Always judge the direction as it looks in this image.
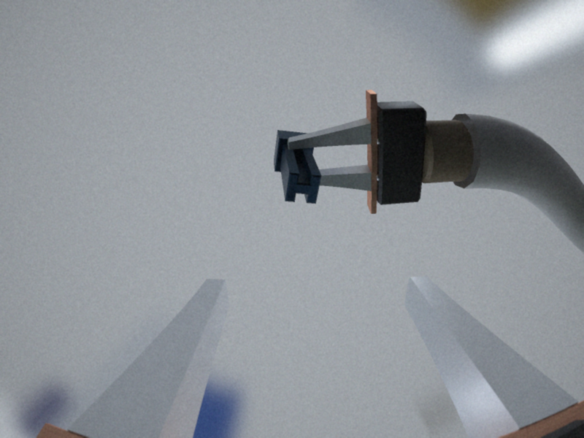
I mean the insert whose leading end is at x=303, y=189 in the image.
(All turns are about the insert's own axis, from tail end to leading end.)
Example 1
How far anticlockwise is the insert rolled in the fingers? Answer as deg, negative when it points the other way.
-15
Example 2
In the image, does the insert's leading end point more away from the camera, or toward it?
Toward
